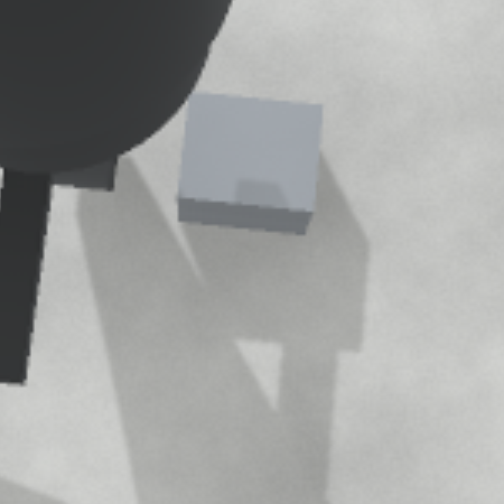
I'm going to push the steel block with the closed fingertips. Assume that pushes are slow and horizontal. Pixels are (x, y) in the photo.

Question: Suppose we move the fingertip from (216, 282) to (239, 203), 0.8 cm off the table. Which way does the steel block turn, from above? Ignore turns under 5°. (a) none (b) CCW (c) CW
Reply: a
